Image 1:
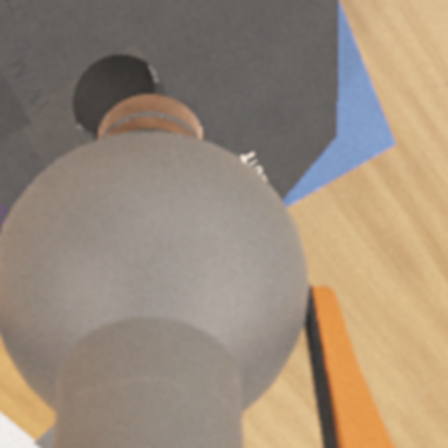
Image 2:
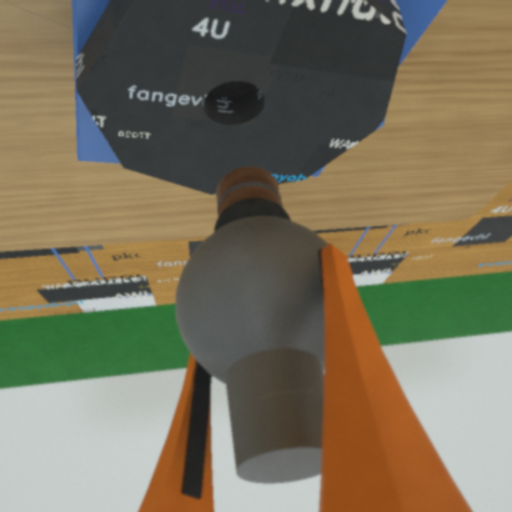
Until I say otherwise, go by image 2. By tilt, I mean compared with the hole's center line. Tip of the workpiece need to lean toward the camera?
Yes
